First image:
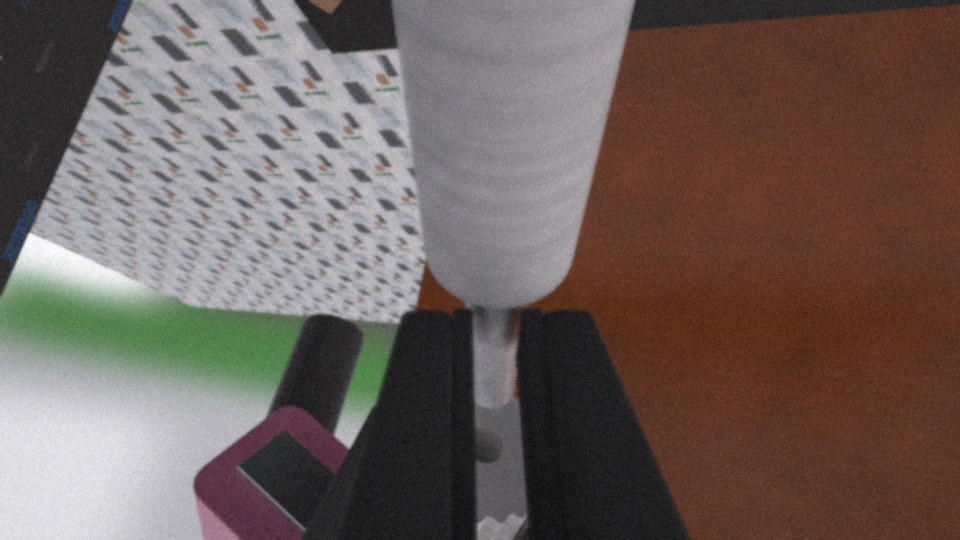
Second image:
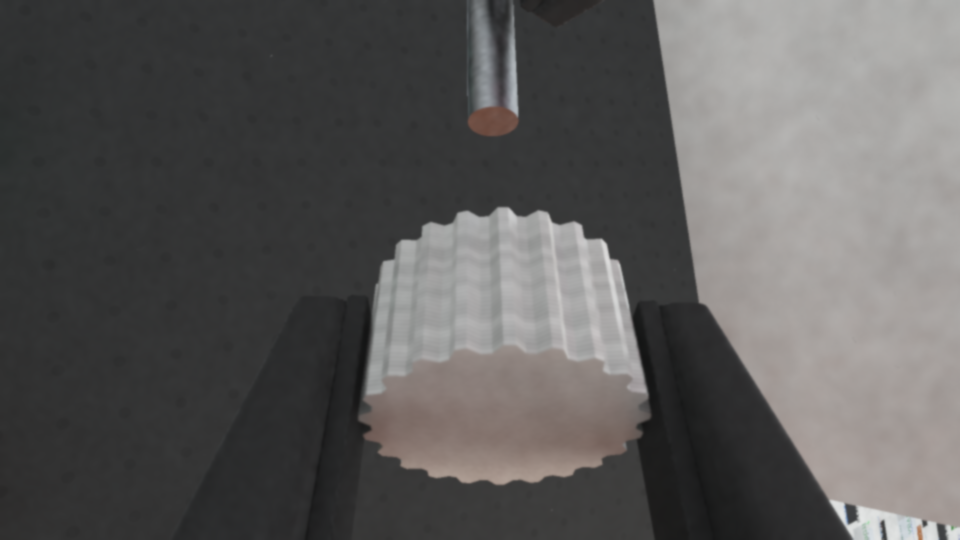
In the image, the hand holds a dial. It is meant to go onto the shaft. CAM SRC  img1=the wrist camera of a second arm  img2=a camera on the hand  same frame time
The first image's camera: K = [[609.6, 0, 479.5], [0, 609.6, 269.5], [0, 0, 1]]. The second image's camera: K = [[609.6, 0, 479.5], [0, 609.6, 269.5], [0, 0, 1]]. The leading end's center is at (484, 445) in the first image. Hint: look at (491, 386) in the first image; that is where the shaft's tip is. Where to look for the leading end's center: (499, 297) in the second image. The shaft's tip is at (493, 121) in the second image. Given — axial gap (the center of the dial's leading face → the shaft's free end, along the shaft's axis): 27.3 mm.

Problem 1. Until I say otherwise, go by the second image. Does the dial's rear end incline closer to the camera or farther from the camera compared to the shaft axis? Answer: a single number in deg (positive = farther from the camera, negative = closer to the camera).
-20
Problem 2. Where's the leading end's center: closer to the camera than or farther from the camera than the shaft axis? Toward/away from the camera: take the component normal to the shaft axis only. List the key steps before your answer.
The second image: leading end at (499, 297), shaft at (493, 121)
The first image: leading end at (484, 445), shaft at (491, 386)
Let g be the gap along the axis, d the offset away from the second image's camera, and s the offset to the right in the second image
s ≈ 0.2 mm
In the second image it looks 21.5 mm out along the axis: 0.82 g + 0.57 d = 21.5
In the first image it looks 11.3 mm out along the axis: 0.37 g - 0.73 d + 0.57 s = 11.3
Solving: g = 27.3 mm, d = -1.5 mm
Answer: closer
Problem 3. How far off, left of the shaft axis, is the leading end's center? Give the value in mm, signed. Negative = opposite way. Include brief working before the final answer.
Leading end at (499, 297), shaft at (493, 121)
Gap along the axis ≈ 27.3 mm
Pushed straight on, it lands at (494, 115)
Its miss has a component of 1.2 px right
Scale that way ≈ 6.99 px/mm
Offset = 1.2 / 6.99 = 0.2 mm
Answer: -0.2
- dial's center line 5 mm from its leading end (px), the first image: (478, 458)
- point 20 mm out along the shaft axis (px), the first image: (489, 427)
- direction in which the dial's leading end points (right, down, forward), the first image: [0.23, -0.72, -0.65]
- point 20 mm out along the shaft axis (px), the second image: (496, 249)
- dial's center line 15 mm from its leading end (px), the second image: (503, 404)
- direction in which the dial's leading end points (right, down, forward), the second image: [-0.01, -0.75, 0.66]
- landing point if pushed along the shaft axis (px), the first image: (485, 394)
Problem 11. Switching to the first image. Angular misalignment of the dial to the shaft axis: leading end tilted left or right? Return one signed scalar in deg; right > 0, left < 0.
12
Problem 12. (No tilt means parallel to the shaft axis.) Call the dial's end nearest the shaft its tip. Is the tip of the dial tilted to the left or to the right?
The tip is tilted to the right.
